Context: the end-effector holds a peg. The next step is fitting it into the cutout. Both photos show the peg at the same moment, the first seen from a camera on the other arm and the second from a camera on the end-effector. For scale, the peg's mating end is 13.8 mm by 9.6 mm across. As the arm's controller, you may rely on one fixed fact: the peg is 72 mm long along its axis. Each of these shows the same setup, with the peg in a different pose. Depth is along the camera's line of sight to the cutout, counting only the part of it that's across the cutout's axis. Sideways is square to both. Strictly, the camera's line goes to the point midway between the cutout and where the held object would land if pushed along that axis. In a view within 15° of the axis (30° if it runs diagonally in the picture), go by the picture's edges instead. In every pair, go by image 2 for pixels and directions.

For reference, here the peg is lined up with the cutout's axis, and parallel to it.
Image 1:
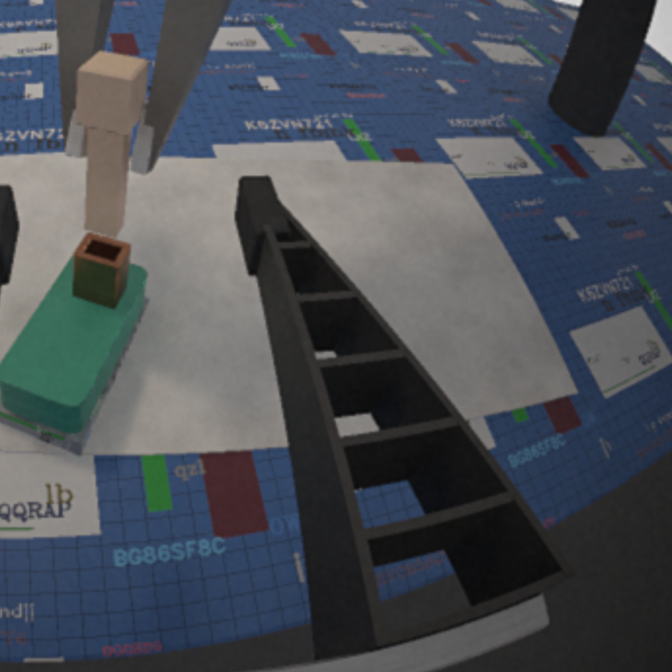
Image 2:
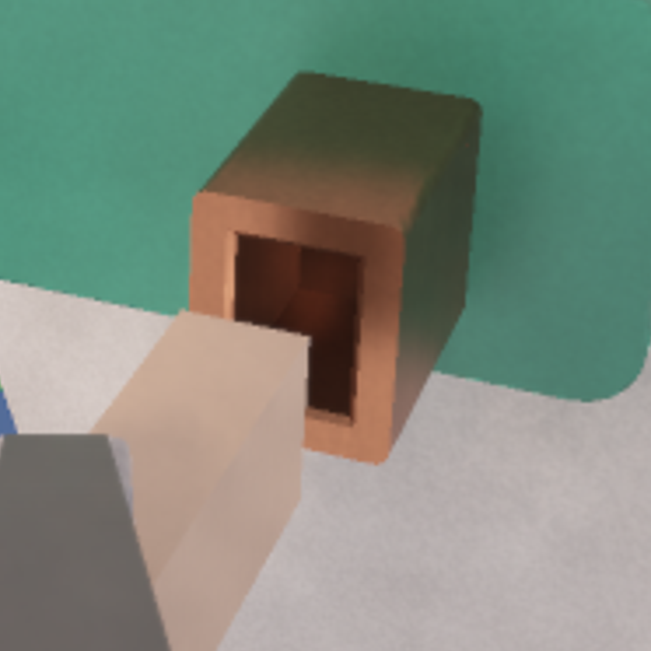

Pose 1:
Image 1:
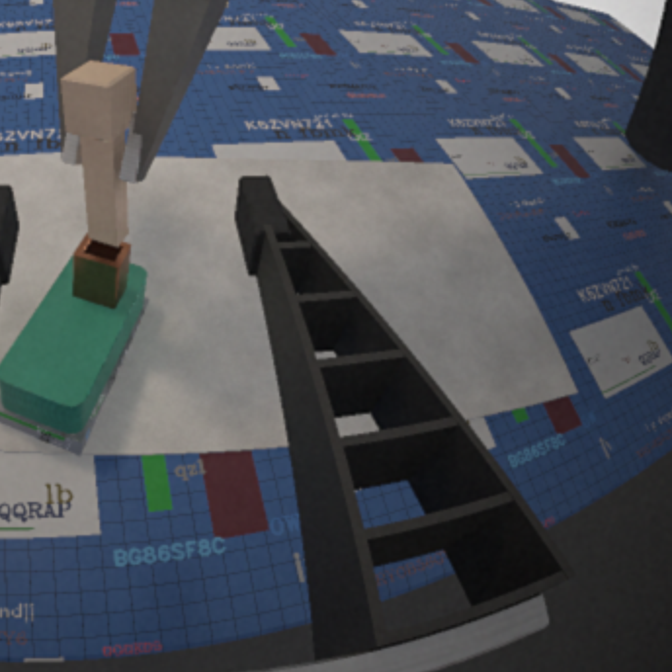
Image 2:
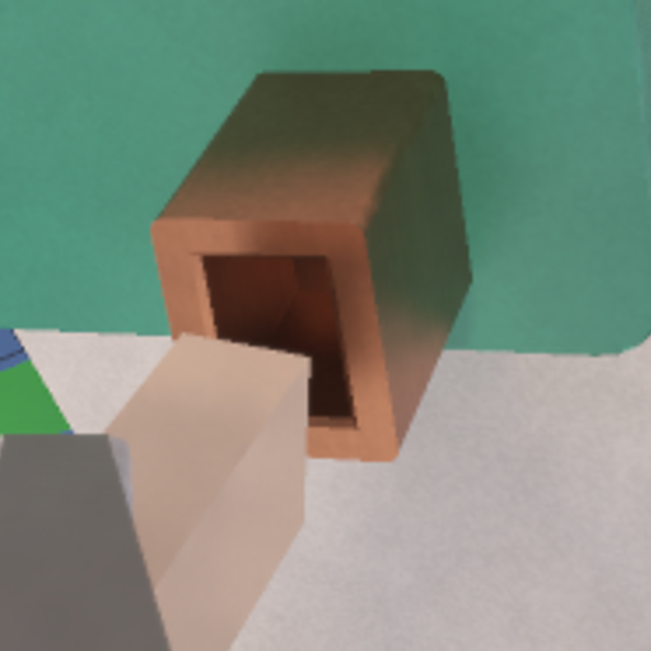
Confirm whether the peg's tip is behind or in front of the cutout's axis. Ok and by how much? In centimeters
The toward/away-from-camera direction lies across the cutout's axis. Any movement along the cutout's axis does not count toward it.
Behind, 0.20 cm
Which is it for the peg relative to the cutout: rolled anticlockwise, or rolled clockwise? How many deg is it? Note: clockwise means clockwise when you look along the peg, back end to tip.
Clockwise, 9°
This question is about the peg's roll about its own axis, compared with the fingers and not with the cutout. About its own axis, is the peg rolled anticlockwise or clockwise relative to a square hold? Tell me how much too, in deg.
Anticlockwise, 2°

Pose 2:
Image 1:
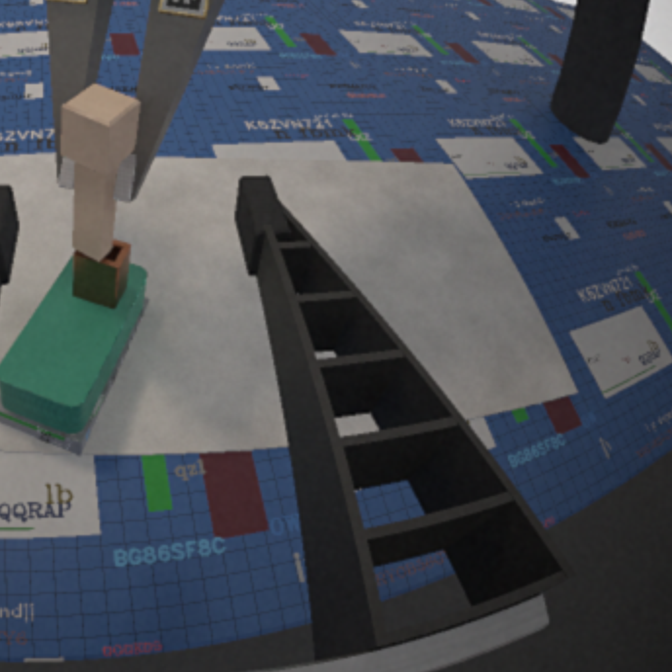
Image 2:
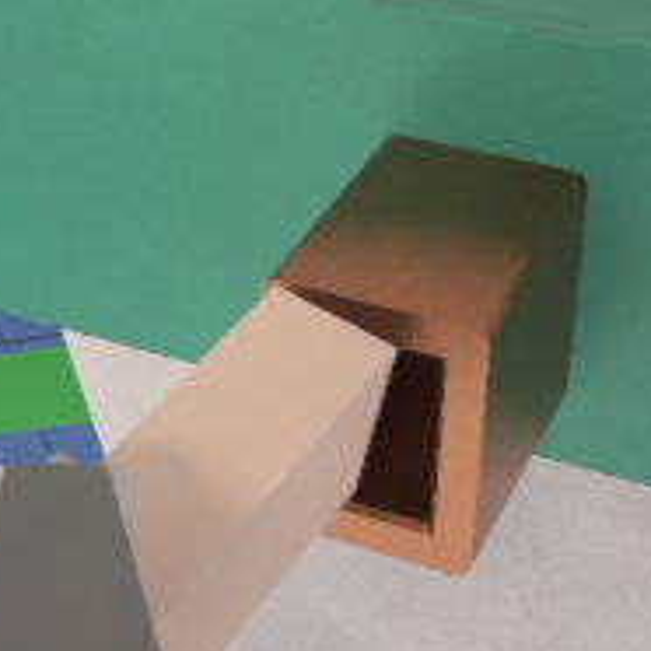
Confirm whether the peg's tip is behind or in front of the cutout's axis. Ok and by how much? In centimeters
In front, 0.18 cm
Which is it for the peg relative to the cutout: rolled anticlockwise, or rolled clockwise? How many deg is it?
Clockwise, 12°
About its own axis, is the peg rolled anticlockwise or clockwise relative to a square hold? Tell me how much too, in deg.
Clockwise, 12°
